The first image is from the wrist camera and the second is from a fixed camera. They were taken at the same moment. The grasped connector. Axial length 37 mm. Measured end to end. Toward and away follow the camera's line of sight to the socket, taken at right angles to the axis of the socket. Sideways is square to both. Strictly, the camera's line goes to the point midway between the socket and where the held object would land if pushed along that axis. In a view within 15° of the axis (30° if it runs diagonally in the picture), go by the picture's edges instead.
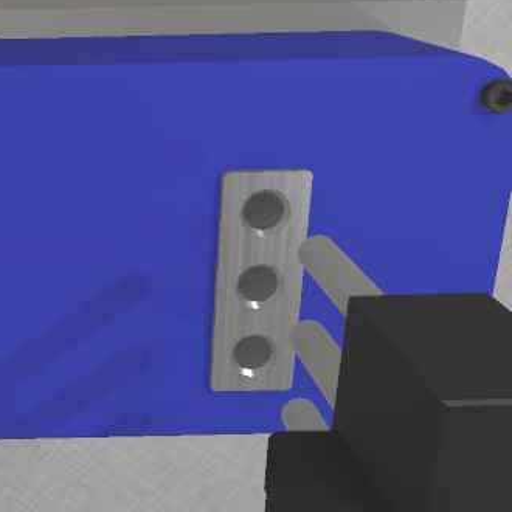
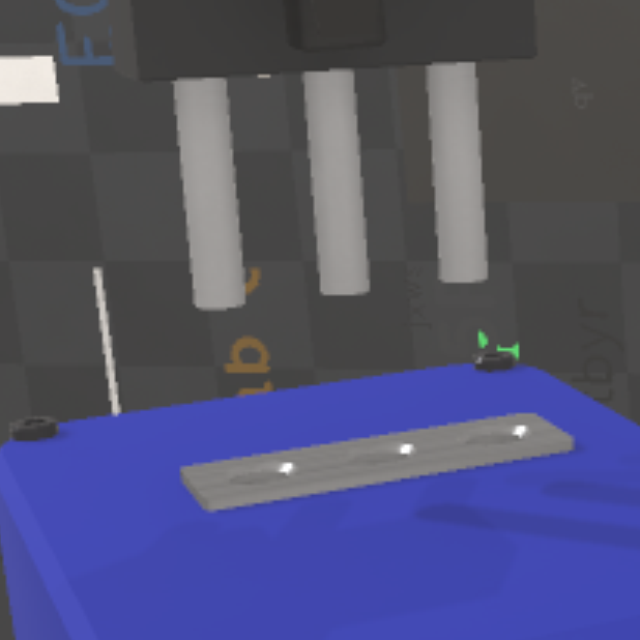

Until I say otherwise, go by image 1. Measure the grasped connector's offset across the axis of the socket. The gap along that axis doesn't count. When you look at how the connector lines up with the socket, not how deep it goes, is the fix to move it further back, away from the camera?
Yes

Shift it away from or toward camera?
Away

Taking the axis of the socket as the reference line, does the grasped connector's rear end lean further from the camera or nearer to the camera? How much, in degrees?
Further, 1°
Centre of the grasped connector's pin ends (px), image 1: x=307, y=335
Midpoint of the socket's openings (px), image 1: x=259, y=286
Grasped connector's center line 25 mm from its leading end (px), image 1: x=408, y=479
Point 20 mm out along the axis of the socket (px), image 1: x=311, y=361
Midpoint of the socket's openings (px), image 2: x=378, y=453
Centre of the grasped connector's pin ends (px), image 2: x=345, y=291
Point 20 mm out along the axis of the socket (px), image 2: x=359, y=253
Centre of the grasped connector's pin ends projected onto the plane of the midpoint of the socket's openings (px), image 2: x=361, y=454
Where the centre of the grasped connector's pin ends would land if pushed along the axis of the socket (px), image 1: x=265, y=277

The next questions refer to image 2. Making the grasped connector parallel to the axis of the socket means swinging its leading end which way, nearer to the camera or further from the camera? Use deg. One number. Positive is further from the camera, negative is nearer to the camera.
1

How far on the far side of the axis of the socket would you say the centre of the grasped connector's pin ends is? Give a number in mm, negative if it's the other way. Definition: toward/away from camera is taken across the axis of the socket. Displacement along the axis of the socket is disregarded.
0.3
